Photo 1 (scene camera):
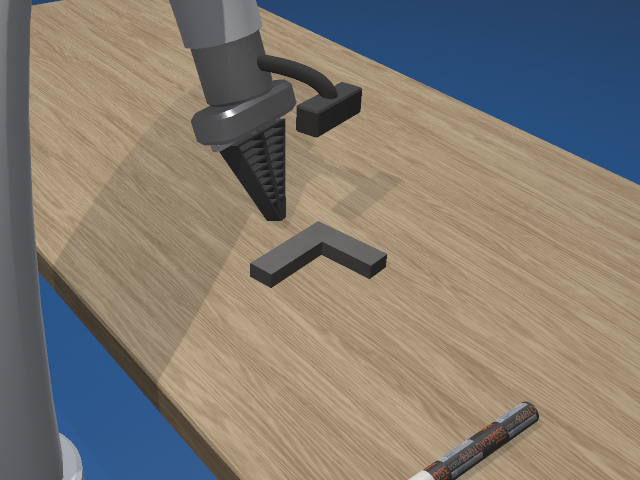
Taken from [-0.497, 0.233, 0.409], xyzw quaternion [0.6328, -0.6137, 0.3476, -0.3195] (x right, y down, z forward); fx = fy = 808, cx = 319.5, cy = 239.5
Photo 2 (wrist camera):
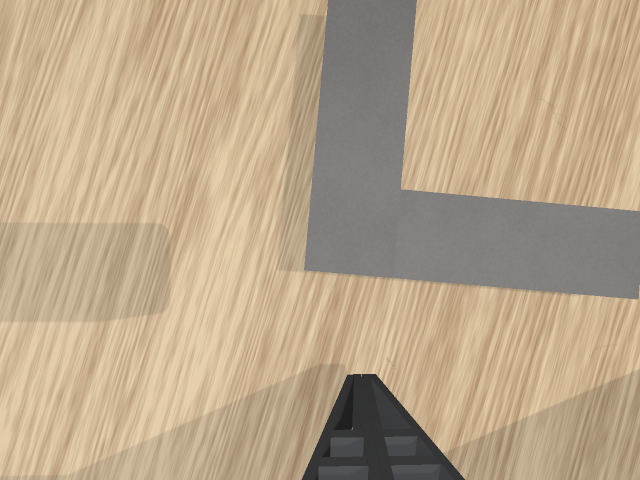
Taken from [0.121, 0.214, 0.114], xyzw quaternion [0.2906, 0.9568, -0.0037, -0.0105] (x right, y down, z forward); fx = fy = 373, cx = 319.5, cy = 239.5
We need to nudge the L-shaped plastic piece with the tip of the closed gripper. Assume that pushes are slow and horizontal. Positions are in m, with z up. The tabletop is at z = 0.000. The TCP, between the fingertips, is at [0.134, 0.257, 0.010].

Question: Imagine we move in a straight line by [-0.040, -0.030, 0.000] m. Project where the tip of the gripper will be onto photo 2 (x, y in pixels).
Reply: [420, 229]

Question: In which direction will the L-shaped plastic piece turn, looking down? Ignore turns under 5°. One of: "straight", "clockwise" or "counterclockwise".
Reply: straight
